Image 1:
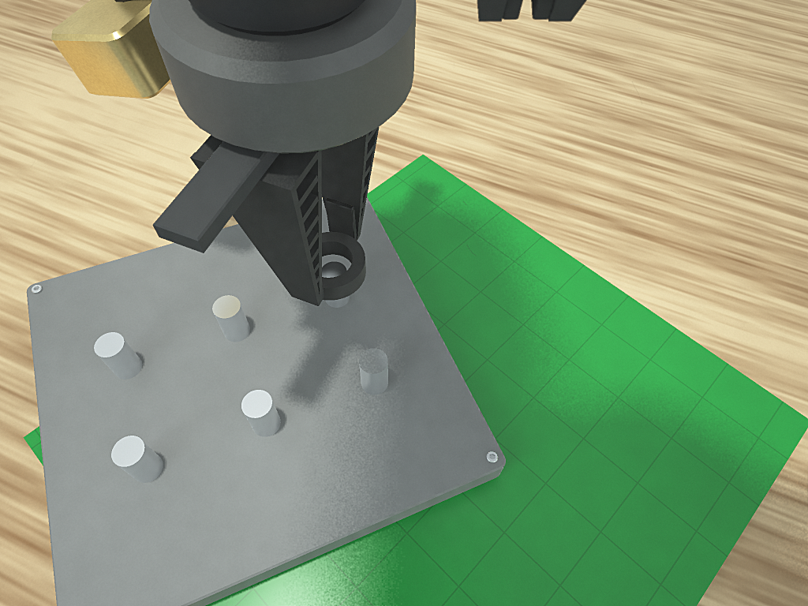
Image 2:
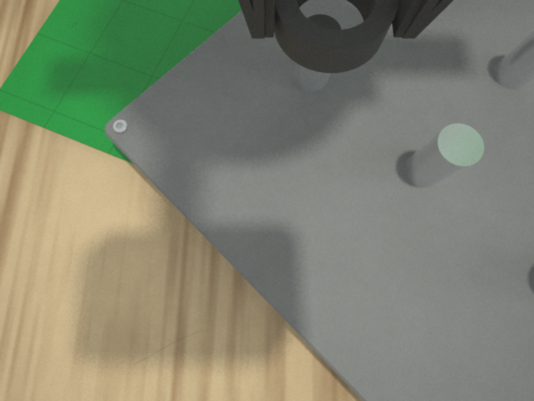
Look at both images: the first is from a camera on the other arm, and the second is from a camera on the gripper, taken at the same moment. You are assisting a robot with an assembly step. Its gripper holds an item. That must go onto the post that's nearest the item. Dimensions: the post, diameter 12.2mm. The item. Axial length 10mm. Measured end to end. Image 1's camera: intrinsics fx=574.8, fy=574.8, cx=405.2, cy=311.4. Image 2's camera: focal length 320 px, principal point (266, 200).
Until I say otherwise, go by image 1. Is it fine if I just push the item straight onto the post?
Yes. It's lined up and straight, so guide it straight on.
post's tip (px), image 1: (333, 271)
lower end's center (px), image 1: (331, 272)
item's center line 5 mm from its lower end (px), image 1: (330, 265)
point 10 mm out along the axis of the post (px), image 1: (331, 258)
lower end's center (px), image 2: (328, 25)
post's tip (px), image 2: (320, 31)
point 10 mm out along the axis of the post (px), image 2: (326, 3)
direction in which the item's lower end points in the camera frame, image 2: [0.00, 0.23, 0.97]
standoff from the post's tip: 2.3 mm
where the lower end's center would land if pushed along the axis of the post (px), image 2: (327, 31)
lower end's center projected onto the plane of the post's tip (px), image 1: (332, 275)
